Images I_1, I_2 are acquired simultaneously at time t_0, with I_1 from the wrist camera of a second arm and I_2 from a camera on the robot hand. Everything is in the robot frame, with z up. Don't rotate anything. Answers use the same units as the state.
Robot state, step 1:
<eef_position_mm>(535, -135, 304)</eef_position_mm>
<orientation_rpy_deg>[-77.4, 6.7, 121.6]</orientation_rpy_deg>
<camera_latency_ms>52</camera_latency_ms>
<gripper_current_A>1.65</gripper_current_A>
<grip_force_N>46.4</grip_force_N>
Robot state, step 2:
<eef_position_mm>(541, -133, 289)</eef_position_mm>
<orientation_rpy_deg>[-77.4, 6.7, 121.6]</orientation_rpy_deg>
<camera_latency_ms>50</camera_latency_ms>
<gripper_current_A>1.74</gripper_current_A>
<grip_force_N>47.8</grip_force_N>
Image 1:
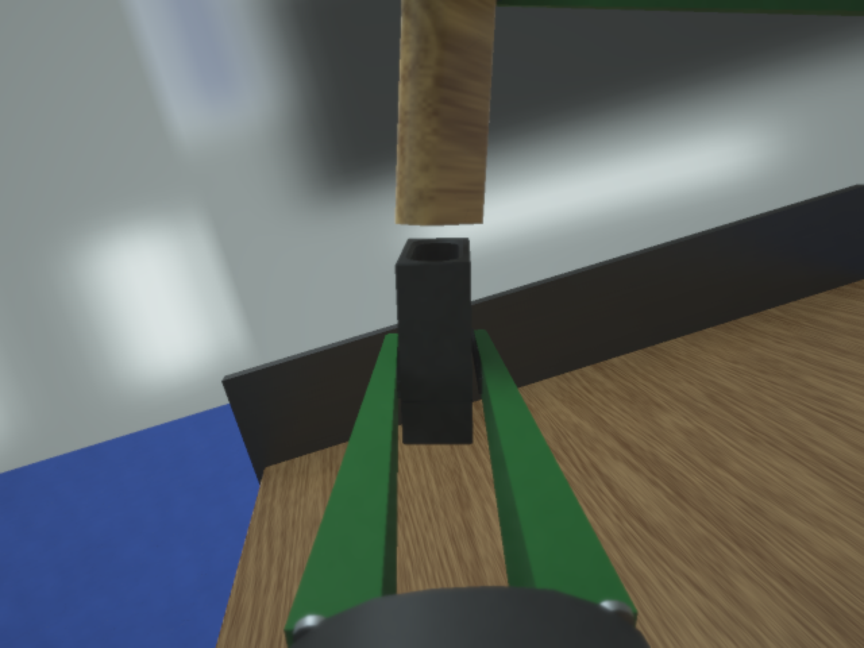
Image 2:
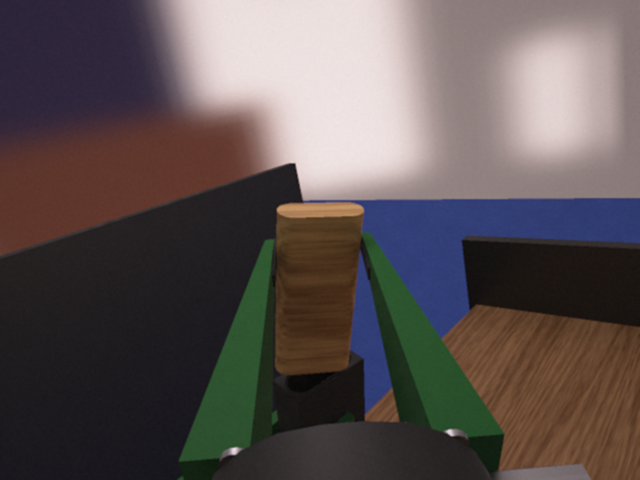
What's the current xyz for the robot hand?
(541, -133, 289)
